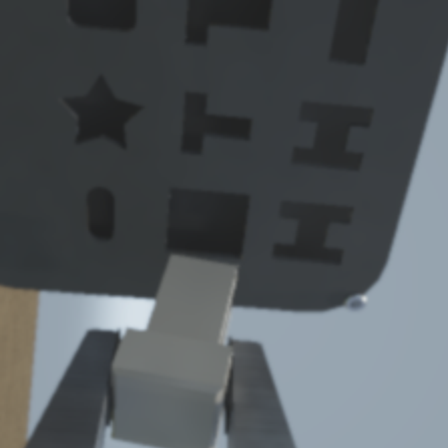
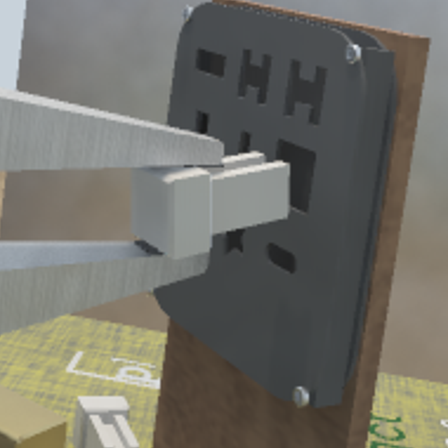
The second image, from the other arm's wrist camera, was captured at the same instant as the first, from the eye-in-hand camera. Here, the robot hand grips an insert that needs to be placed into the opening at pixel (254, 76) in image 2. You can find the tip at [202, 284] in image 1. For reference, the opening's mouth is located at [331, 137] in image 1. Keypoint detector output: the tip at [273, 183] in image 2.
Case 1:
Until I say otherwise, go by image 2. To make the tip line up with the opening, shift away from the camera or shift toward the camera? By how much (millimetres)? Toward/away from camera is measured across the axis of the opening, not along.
27 mm away

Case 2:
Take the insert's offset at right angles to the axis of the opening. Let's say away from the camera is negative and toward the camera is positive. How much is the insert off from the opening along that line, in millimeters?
+27 mm

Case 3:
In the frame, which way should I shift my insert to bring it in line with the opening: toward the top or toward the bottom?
top

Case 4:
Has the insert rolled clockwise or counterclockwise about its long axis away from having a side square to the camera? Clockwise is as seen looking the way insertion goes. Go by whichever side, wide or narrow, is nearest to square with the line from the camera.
clockwise

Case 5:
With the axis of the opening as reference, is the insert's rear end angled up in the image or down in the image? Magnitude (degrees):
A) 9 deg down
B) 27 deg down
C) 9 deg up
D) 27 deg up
A

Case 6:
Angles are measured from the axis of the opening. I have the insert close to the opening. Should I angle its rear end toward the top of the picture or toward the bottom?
Top

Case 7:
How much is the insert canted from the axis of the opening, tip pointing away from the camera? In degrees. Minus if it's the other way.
0

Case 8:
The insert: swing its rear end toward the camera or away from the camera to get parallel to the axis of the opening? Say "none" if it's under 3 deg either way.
none
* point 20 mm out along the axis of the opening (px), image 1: [341, 186]
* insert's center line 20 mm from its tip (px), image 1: [184, 345]
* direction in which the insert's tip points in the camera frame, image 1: [0.16, -0.63, 0.76]
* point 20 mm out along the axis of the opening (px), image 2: [199, 73]
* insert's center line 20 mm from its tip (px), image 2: [213, 195]
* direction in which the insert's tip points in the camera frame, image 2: [0.84, -0.09, 0.53]
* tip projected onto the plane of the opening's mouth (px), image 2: [308, 183]
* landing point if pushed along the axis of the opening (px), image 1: [203, 251]

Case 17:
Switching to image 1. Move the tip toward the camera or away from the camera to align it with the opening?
toward

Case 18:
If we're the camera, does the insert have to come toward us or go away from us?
toward us
